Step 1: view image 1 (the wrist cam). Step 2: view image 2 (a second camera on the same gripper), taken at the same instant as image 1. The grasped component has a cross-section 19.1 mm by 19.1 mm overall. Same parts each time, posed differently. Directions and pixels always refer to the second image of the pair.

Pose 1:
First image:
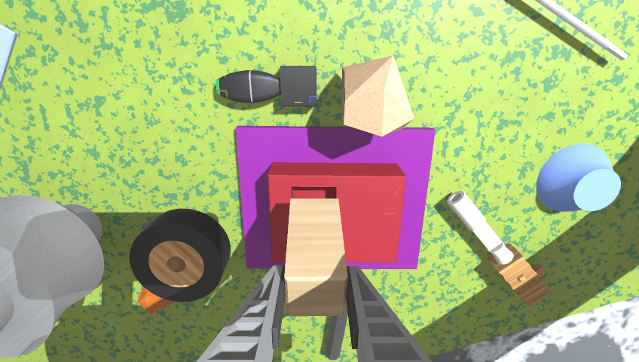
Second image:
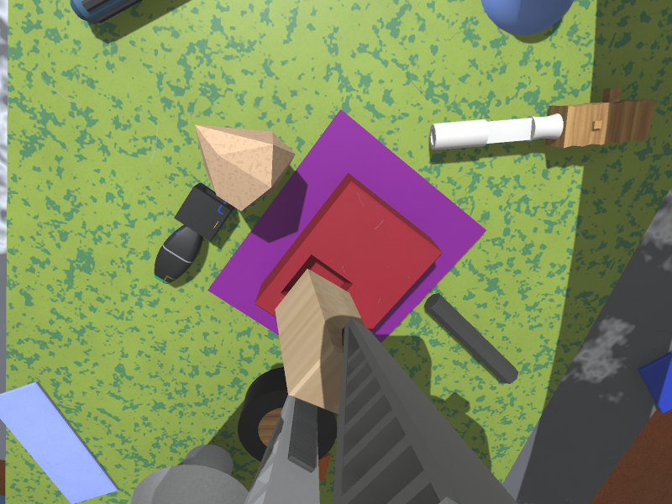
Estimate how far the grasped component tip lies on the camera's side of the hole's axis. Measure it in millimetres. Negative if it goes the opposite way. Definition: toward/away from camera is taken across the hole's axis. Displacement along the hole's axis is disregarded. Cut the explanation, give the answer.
+1.3
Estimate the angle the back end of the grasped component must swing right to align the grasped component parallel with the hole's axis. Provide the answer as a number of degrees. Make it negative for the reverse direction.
-12
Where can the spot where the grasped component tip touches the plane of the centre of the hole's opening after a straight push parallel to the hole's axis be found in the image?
[313, 285]

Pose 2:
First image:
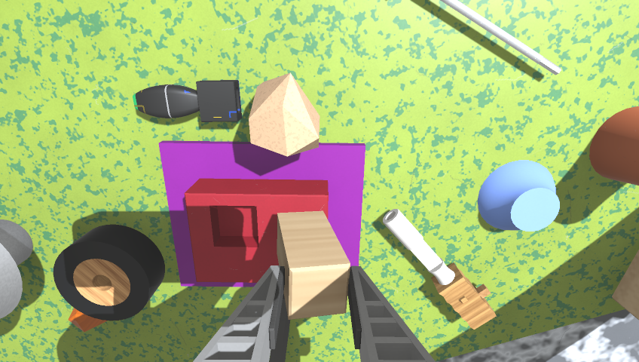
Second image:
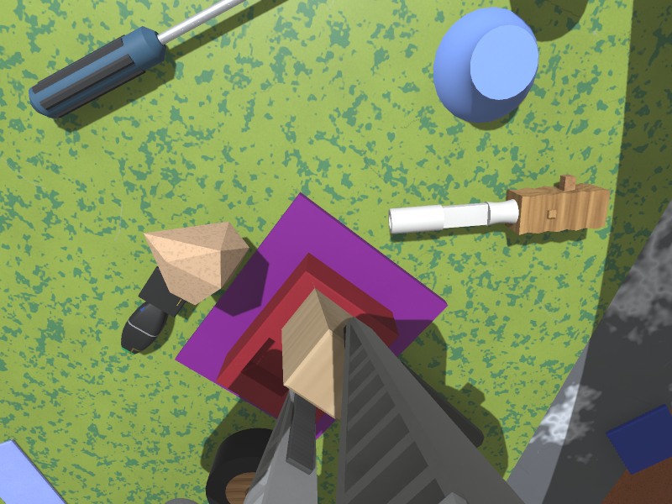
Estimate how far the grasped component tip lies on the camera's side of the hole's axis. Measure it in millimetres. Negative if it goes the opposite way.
+25.0
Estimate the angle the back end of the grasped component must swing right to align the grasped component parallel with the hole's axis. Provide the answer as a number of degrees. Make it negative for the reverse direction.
-6
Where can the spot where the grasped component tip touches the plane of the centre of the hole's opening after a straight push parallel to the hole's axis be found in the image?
[318, 317]

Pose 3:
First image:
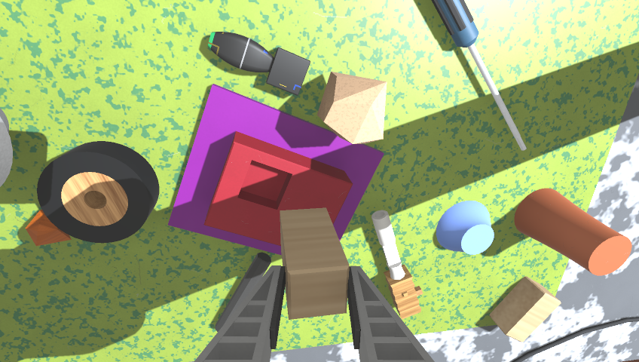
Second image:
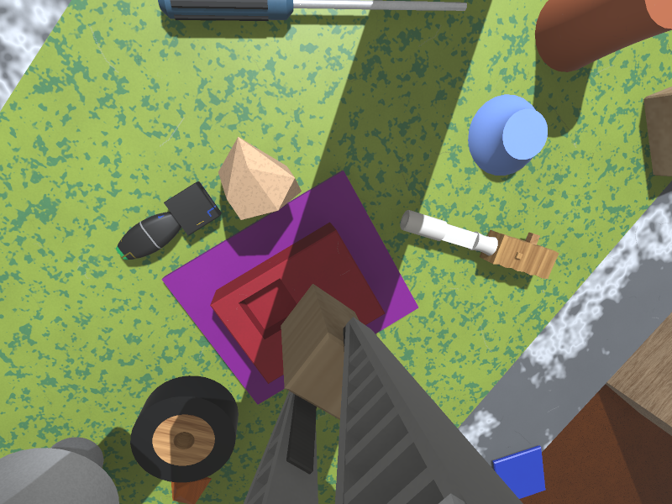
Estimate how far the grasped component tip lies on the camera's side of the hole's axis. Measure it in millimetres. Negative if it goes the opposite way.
+4.5
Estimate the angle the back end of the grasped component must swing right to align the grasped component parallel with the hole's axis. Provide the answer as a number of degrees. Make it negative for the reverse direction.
0
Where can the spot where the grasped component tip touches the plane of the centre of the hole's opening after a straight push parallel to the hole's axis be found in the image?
[311, 293]

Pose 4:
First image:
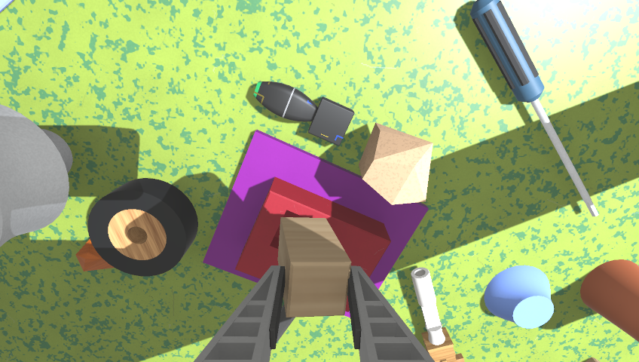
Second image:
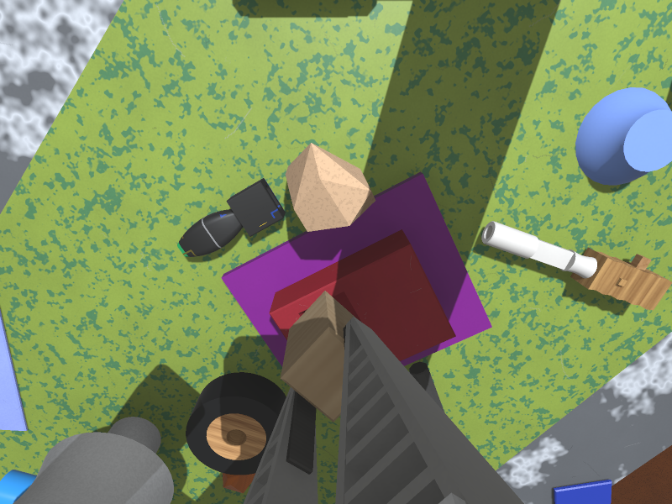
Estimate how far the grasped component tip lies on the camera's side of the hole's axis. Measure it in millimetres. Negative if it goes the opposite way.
+4.5
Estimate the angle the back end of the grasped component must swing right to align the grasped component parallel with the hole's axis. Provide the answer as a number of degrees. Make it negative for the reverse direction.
-2
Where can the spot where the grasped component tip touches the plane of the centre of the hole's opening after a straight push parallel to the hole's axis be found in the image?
[326, 312]
